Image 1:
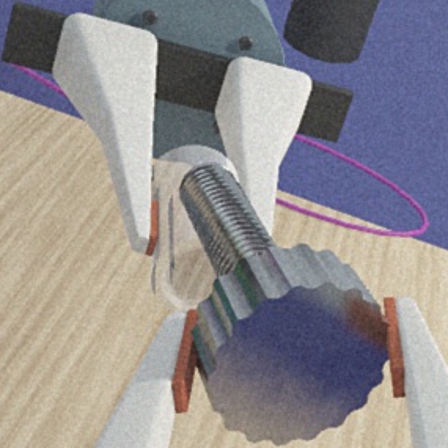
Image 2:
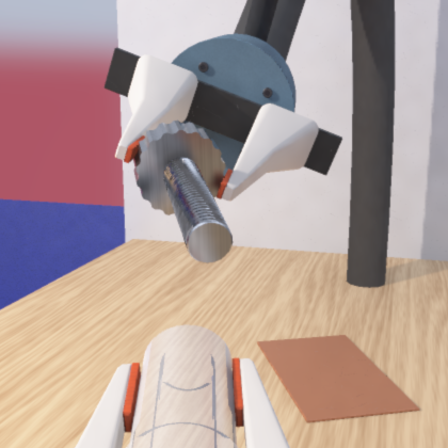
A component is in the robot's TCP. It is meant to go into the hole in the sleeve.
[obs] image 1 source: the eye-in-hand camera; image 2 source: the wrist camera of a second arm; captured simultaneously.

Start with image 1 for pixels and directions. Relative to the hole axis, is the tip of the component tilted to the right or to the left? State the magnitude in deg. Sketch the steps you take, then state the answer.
Tip at x=207, y=187
50 mm back along its center line: x=278, y=319
If it were straight, that would be at x=222, y=328
The difference has a component of 57.0 px to the right
At about 6.4 px/mm, that's 57.0 / 6.4 = 8.9 mm
Its rear end leans asin(8.9 / 50) = 10° that way, so its tip points to the left
Answer: Left, 10°
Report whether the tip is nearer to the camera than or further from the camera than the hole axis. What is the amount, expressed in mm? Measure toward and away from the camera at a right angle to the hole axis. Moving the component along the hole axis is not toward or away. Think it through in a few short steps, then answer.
Image 1: tip at x=207, y=187, hole at x=200, y=279
Image 2: tip at x=210, y=243, hole at x=187, y=362
Let g be the gap along the axis, d the offset away from image 1's camera, and s the offset to the right in image 1
s ≈ 3.2 mm
In image 1 it looks -18.6 mm out along the axis: 0.53 g + 0.85 d - 0.01 s = -18.6
In image 2 it looks 29.0 mm out along the axis: 0.56 g - 0.8 d + 0.21 s = 29.0
Solving: g = 10.2 mm, d = -28.2 mm
Answer: Nearer, 28.2 mm
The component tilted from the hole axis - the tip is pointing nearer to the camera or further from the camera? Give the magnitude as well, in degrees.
0°
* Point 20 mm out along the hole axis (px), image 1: x=204, y=330
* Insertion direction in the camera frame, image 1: [-0.23, -0.40, 0.89]
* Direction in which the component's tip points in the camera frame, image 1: [-0.40, -0.39, 0.83]
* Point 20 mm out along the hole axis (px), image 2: x=189, y=321
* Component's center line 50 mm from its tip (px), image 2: x=182, y=175
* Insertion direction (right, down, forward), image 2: [0.06, 0.41, -0.91]
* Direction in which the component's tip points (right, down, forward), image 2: [0.23, 0.44, -0.87]
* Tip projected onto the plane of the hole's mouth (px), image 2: x=210, y=260
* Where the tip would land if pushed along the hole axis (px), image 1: x=204, y=166
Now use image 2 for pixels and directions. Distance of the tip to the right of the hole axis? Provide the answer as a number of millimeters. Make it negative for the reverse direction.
4.7
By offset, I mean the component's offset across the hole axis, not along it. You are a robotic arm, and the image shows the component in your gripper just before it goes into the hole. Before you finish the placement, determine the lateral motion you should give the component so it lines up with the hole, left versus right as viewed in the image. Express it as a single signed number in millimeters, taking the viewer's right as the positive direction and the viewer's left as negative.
-4.7 mm
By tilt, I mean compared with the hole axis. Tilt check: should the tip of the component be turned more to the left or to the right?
left
